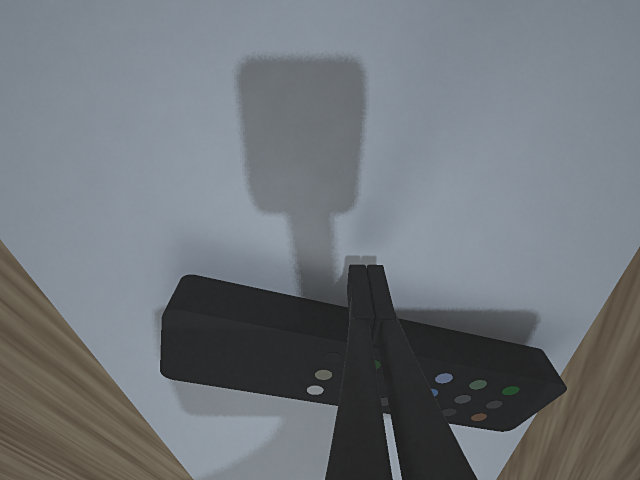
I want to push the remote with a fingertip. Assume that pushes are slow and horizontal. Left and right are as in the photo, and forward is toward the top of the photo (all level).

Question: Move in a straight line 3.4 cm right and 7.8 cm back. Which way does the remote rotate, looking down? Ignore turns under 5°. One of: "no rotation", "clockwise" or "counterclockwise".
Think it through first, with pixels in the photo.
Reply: The push goes from (364, 277) to (421, 397).
In the photo, it goes mostly down.
The center of mass is at (366, 363).
The push's line passes right of the center of mass.
Pushing down, right of the center of mass, turns it clockwise.
Answer: clockwise

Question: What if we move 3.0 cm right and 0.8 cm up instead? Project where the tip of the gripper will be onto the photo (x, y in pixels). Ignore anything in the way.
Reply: (458, 294)

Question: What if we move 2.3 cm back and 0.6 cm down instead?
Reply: (358, 310)

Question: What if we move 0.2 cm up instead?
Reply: (365, 282)
